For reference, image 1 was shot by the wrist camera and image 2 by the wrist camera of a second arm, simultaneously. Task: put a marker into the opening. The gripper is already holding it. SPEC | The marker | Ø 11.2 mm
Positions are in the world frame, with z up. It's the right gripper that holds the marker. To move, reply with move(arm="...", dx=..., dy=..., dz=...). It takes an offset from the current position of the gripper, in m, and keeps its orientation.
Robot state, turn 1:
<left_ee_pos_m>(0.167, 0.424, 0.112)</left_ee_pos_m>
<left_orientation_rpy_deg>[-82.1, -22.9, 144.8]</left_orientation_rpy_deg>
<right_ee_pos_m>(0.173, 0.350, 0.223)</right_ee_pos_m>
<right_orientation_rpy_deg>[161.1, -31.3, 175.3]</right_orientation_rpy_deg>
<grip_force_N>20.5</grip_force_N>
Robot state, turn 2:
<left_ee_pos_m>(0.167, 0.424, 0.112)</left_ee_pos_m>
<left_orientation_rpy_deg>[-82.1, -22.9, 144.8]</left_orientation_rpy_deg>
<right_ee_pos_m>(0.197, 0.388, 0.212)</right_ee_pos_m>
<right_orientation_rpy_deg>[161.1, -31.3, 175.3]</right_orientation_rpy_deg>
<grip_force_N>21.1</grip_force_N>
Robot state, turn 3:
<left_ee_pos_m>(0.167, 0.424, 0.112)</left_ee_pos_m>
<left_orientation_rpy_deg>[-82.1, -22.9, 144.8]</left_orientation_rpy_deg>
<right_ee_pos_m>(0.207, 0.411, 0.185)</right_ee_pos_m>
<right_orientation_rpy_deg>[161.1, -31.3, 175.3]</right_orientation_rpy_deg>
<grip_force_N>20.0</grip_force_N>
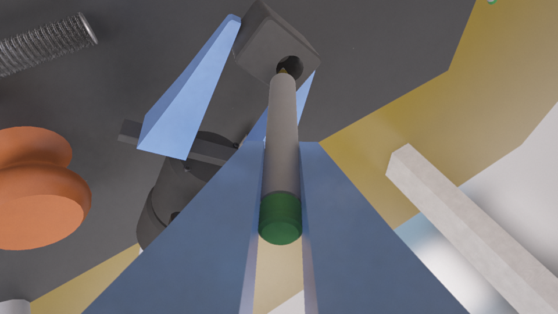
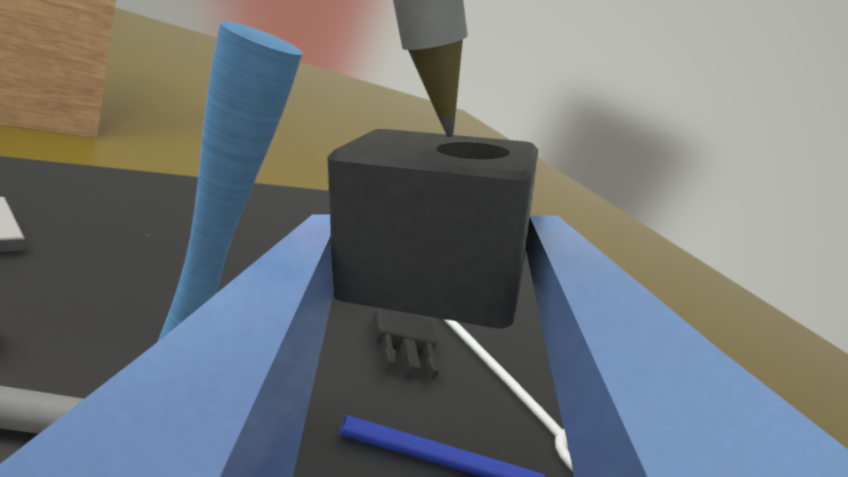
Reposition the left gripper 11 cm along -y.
move(arm="left", dx=0.000, dy=-0.110, dz=0.000)
